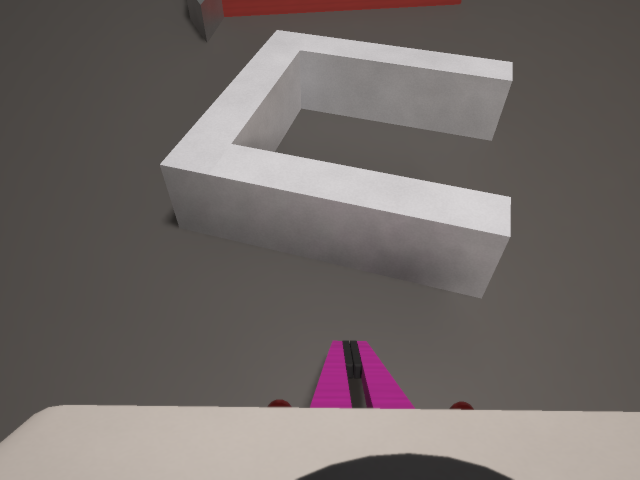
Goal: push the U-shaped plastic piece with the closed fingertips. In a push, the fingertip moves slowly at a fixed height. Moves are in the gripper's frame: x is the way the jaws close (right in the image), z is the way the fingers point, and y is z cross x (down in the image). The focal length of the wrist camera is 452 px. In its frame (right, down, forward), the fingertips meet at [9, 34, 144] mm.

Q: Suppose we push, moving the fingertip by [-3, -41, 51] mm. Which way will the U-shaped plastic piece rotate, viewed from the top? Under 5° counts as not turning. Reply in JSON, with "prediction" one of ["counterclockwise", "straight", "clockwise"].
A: {"prediction": "straight"}
